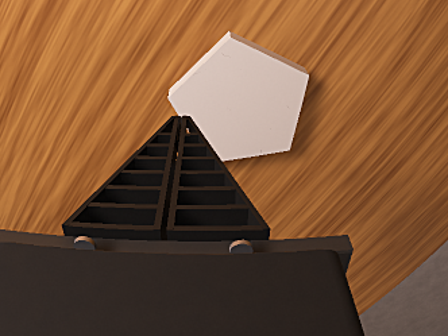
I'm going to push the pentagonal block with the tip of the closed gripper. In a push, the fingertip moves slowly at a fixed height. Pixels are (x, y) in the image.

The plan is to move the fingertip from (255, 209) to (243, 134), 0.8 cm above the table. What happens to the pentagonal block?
It slides along with almost no turn.
